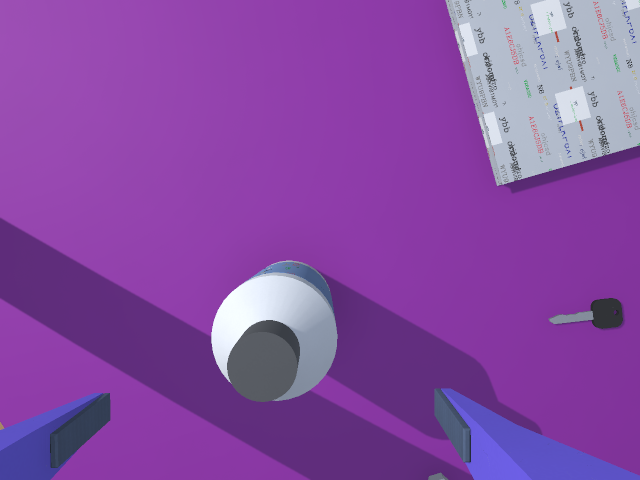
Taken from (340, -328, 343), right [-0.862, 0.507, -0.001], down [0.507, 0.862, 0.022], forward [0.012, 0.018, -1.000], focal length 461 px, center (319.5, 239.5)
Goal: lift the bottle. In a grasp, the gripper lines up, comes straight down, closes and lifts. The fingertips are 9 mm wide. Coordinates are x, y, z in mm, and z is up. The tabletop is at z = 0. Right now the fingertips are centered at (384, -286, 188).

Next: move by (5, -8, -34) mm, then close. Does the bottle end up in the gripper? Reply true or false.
true
